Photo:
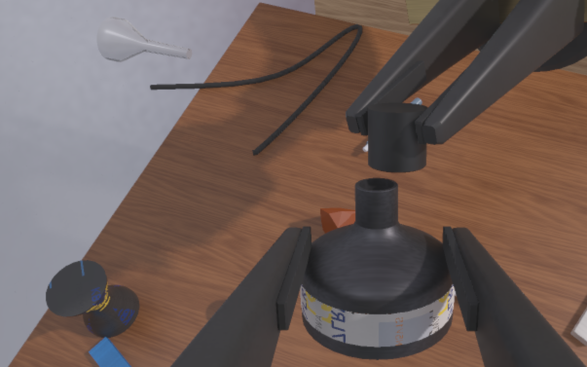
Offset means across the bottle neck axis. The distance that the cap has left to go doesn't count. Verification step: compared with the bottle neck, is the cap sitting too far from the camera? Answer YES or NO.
YES
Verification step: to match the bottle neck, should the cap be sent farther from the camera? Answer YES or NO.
NO
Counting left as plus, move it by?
6.0 mm
